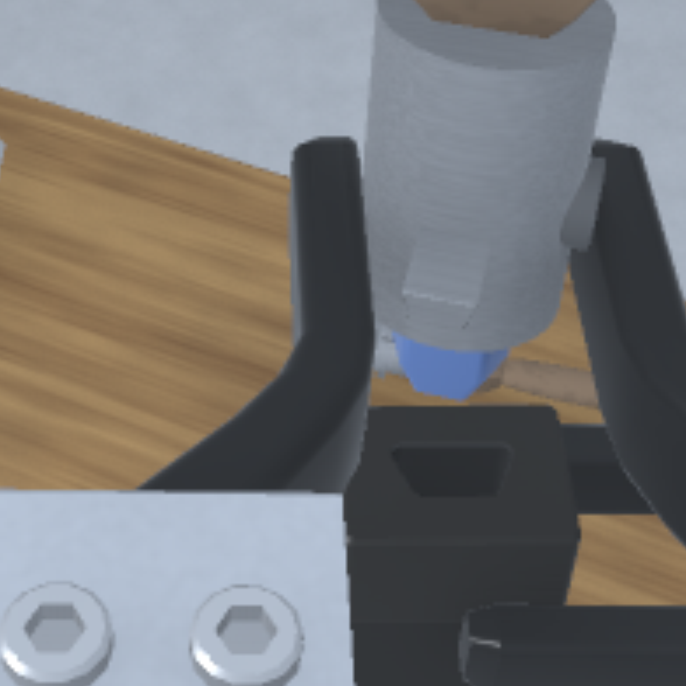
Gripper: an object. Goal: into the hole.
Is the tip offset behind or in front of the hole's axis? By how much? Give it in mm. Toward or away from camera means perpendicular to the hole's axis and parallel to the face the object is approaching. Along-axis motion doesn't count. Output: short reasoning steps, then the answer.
Tip at (442, 383), hole at (453, 469)
Gap along the axis ≈ 10.4 mm
Pushed straight in, it lands at (432, 474)
Its miss has a component of 8.2 px toward the viewer
Scale that way ≈ 10.7 px/mm
Offset = 8.2 / 10.7 = 0.8 mm
Answer: In front, 0.8 mm
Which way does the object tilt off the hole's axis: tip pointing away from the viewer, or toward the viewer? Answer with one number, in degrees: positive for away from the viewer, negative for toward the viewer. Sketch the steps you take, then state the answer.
Tip at (442, 383)
30 mm back along its center line: (493, 23)
If it were straight, that would be at (480, 37)
The difference has a component of 15.7 px away from the viewer
At about 10.49 px/mm, that's 15.7 / 10.49 = 1.5 mm
Its rear end leans asin(1.5 / 30) = 3° that way, so its tip points toward the viewer
Answer: -3
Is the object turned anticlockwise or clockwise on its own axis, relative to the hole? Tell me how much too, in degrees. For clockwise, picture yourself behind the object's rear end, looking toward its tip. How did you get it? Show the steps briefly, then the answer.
Across its tip, its midline runs from (406, 375) to (478, 390)
Matched to the hole, that would run from (405, 383) to (478, 383)
So it's rolled about 16° clockwise
Answer: Clockwise, 16°
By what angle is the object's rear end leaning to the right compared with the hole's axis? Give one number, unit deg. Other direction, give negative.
1
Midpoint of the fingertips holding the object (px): (458, 169)
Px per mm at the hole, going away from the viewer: 10.7
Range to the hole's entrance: 11.9 cm
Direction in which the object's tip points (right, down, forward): [0.00, 0.75, 0.66]
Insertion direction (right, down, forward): [0.03, 0.72, 0.69]
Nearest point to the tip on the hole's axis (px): (465, 378)
